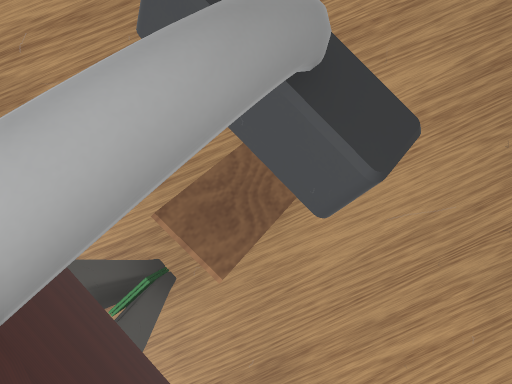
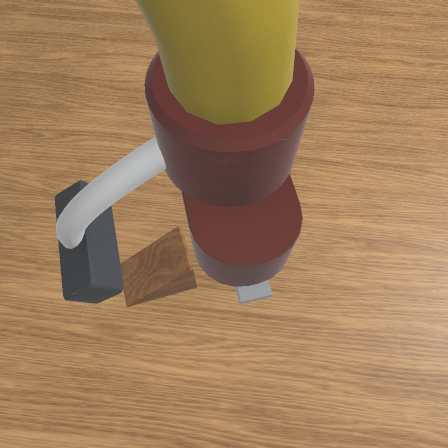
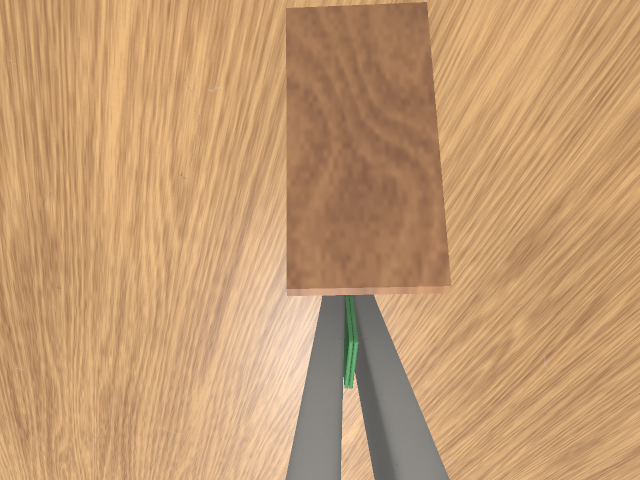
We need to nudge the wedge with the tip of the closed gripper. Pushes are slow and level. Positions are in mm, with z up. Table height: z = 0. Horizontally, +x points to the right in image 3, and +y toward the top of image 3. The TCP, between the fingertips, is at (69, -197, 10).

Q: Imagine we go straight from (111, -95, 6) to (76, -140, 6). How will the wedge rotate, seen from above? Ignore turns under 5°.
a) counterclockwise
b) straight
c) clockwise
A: a
